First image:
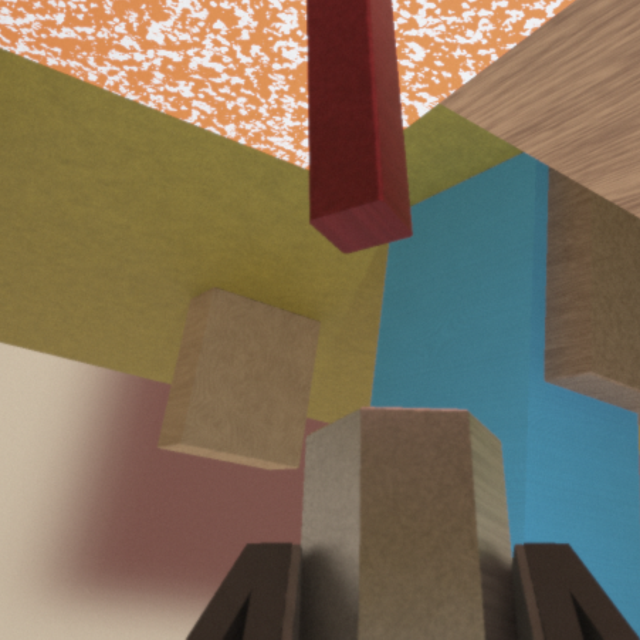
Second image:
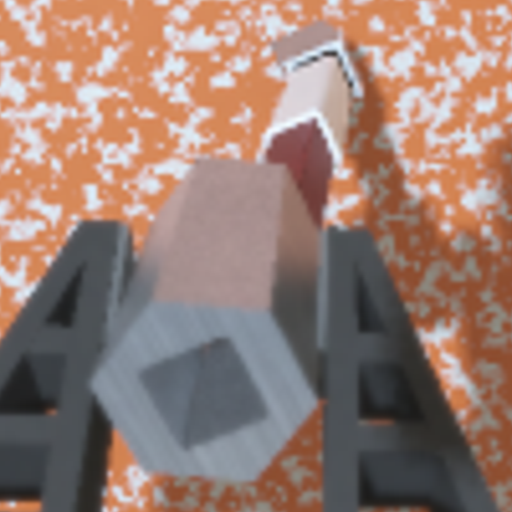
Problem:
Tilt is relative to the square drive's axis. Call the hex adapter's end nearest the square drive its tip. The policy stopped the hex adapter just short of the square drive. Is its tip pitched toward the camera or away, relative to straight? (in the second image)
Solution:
Its tip is pitched toward the camera.
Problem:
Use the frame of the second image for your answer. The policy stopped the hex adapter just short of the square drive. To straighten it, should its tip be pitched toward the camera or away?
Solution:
Its tip should be pitched away from the camera.
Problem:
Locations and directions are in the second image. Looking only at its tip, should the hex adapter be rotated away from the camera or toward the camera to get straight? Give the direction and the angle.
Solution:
Away from the camera, 2.7°
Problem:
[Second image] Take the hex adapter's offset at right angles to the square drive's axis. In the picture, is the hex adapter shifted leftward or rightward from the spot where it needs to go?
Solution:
It's shifted leftward.
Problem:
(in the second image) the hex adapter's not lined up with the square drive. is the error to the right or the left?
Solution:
to the left
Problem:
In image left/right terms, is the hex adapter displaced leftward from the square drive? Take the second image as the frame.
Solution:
Yes
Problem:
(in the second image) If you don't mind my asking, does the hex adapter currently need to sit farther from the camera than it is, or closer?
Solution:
farther
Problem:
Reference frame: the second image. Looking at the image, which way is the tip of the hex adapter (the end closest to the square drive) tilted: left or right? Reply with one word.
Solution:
left
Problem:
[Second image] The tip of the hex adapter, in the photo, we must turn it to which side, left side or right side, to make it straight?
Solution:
right
